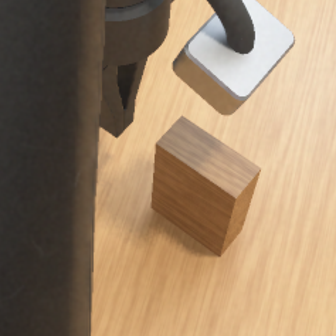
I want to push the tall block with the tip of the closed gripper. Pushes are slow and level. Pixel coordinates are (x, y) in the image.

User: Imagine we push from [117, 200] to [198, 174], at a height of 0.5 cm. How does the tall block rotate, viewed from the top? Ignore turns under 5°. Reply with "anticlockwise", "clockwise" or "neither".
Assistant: clockwise
